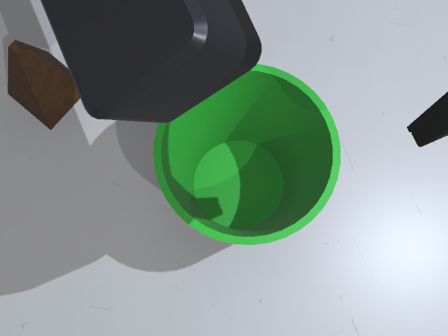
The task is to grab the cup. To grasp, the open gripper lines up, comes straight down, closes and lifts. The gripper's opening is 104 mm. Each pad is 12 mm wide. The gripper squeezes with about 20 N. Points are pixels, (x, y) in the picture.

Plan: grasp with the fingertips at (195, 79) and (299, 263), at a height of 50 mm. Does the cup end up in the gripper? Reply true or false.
true
